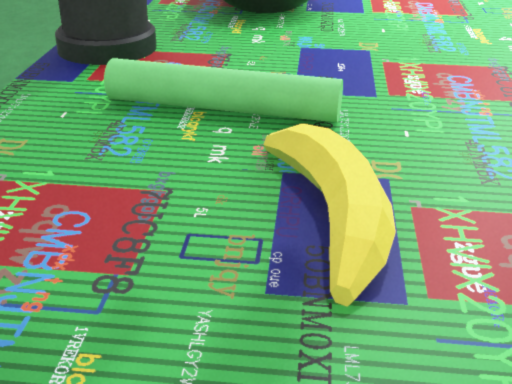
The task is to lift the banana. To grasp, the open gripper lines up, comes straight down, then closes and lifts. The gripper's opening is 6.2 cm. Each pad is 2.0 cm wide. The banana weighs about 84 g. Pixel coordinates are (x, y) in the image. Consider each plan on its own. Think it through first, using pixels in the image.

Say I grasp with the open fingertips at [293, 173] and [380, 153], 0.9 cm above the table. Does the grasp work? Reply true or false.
Way in: clear.
The fingers overlap it by 2.0 cm from their tips.
Width at the pads: 3.4 cm
Once gripped, the pads press on it head-on.
Weight: about 84 g
Center of mass: [338, 187], 3.6 cm horizontally from the middle of where it's gripped
The pads can hold that.
Answer: true

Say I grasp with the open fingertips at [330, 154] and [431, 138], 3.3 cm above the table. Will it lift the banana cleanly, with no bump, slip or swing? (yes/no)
Way in: clear.
Between the pads: nothing. They close 0.4 cm short of it.
Answer: no
